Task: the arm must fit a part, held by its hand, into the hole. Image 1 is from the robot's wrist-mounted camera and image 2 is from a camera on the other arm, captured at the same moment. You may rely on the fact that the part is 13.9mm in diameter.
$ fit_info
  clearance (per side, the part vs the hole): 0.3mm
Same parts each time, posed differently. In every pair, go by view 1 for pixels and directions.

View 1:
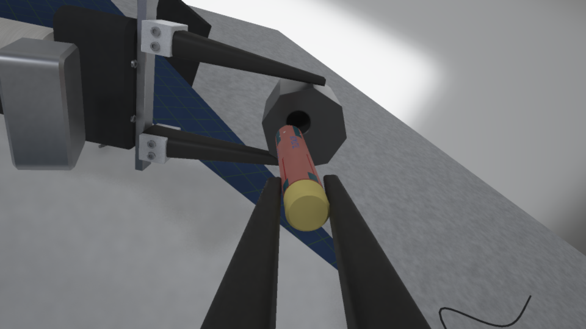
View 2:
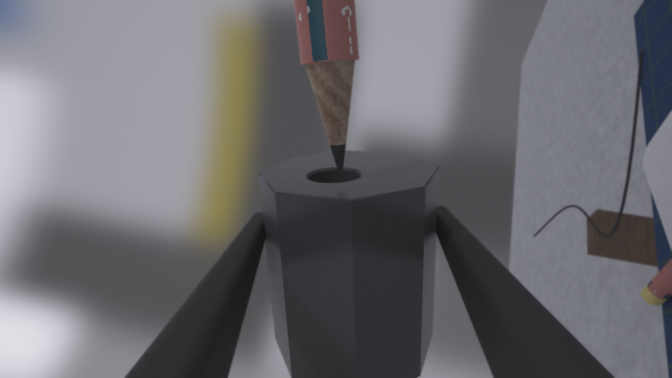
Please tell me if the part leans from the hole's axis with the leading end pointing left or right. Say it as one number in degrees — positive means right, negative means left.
-4

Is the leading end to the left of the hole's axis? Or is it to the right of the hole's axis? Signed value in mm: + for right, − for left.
-7
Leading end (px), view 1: (285, 125)
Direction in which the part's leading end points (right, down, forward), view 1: [-0.08, -0.36, 0.93]

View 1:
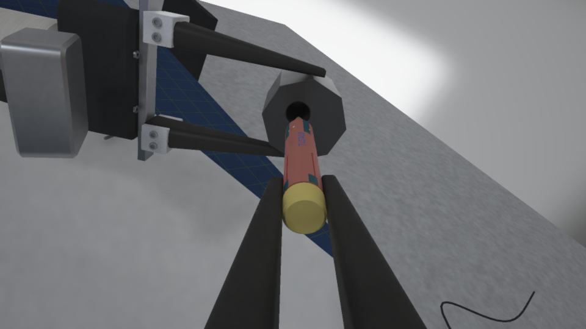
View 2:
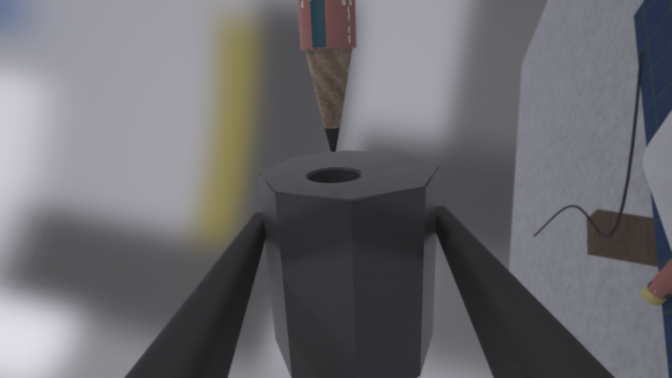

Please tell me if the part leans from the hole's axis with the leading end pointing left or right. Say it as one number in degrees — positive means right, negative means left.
0

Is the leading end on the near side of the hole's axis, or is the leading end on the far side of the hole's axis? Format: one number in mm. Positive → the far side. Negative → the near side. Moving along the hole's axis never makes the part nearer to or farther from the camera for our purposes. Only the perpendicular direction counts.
0

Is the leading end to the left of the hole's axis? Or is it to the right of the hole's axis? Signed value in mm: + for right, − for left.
0
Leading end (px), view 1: (298, 117)
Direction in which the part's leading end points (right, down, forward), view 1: [0.00, -0.41, 0.91]

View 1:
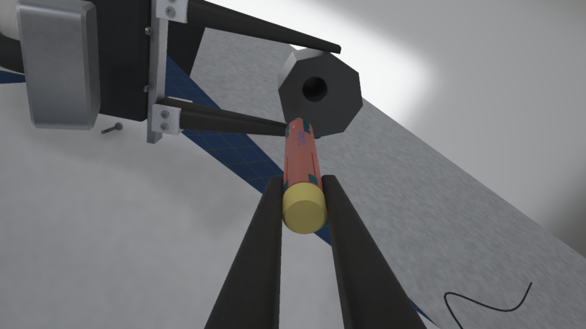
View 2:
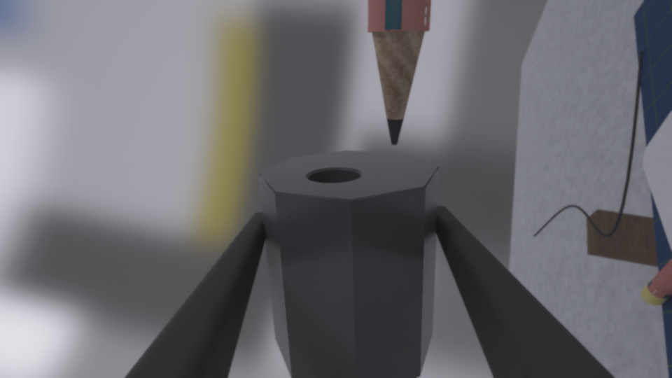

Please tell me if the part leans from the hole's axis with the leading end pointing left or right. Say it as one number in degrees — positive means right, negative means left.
+2

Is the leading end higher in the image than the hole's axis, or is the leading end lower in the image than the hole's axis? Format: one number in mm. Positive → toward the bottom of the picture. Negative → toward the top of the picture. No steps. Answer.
+14

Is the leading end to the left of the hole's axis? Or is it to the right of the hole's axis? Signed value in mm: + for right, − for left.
-10
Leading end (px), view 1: (298, 117)
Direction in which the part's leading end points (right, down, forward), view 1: [0.00, -0.41, 0.91]

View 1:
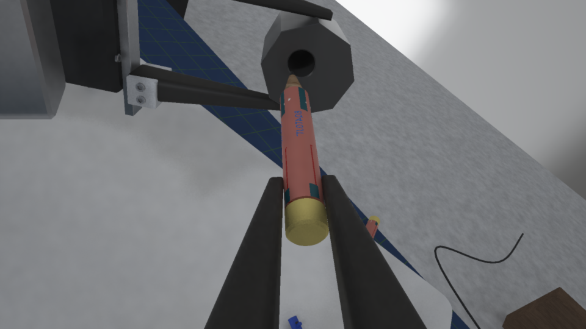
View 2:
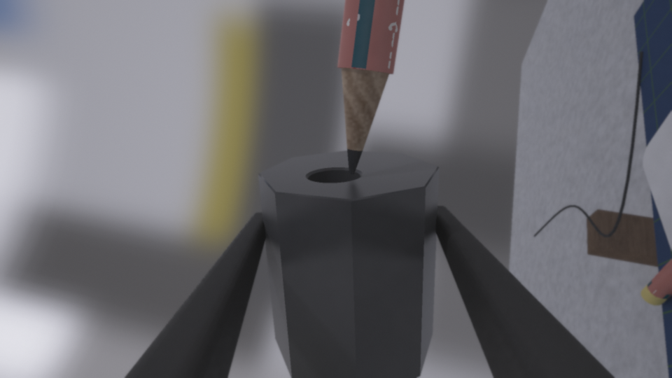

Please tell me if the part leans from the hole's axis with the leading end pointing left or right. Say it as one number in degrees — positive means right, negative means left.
0

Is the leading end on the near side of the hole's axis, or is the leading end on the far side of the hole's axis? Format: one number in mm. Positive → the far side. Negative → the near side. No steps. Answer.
+3

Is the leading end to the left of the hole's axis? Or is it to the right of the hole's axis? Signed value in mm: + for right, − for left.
-5
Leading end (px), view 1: (291, 72)
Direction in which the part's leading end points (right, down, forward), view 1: [-0.05, -0.69, 0.73]

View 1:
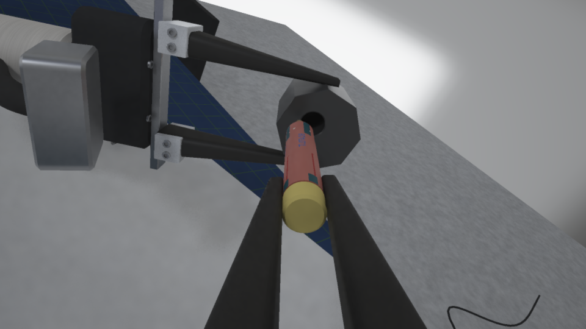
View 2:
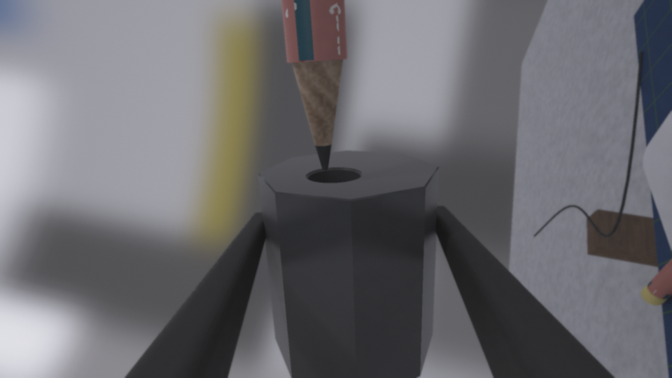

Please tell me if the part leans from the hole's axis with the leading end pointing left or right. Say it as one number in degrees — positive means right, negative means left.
0

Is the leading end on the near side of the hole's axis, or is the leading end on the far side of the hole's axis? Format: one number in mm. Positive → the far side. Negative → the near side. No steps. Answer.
-5

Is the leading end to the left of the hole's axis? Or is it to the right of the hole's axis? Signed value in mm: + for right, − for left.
-8
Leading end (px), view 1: (299, 120)
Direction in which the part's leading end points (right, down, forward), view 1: [0.00, -0.39, 0.92]

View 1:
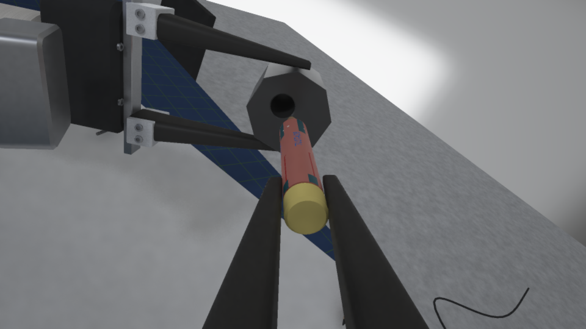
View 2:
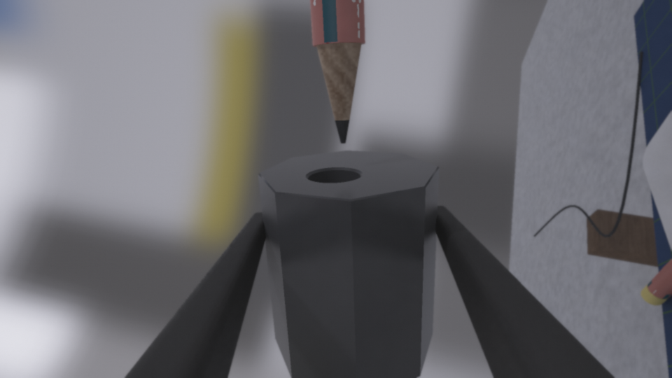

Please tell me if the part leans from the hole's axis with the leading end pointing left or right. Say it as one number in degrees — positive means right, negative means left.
-3

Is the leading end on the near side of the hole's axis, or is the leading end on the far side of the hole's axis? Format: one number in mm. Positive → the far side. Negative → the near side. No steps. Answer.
+4

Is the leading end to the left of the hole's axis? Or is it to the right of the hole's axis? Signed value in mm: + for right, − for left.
+5
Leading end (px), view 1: (290, 116)
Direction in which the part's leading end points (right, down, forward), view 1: [-0.05, -0.42, 0.91]
